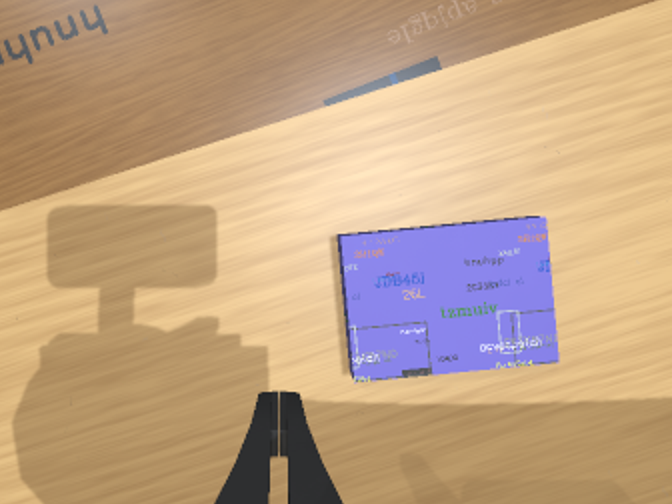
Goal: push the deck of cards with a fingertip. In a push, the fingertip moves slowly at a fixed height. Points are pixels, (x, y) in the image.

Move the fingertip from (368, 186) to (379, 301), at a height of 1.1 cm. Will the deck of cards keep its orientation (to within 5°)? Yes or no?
No
